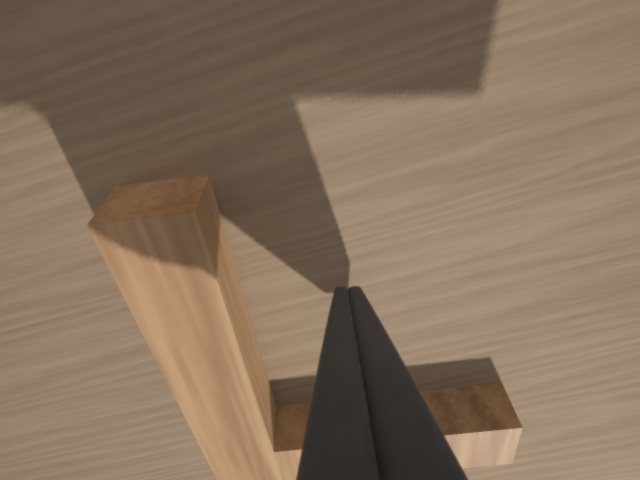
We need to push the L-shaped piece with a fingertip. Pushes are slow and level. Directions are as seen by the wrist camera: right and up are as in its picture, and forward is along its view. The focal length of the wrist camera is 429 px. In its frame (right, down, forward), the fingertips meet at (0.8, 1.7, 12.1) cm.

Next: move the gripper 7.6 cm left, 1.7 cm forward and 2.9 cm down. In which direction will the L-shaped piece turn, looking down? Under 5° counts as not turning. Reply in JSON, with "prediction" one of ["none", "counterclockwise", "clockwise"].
{"prediction": "counterclockwise"}

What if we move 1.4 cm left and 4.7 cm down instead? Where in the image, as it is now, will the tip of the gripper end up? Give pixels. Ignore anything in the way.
(297, 469)

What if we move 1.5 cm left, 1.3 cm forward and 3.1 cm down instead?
(297, 394)
